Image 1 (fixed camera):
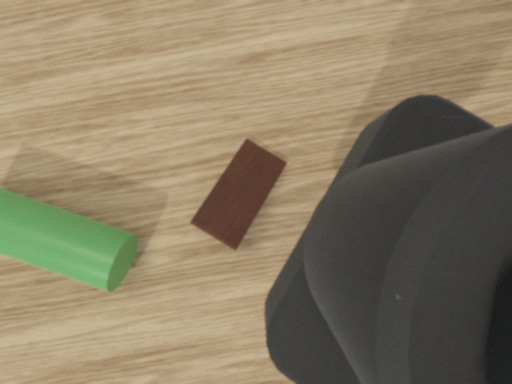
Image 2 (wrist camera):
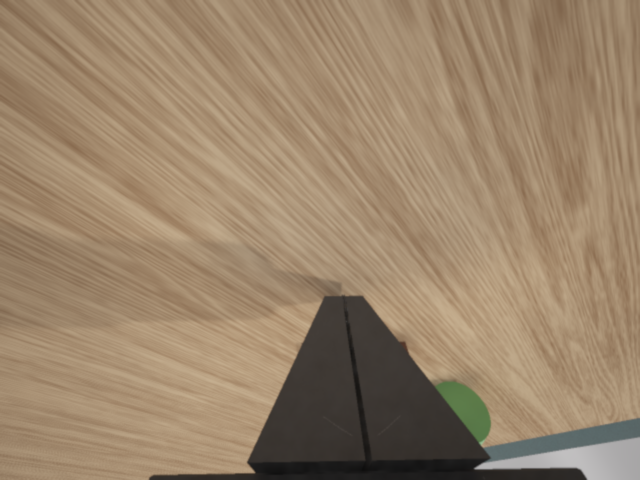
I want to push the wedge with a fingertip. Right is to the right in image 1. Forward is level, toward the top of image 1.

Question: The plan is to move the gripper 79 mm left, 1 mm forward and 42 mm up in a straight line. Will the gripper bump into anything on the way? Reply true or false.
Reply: false
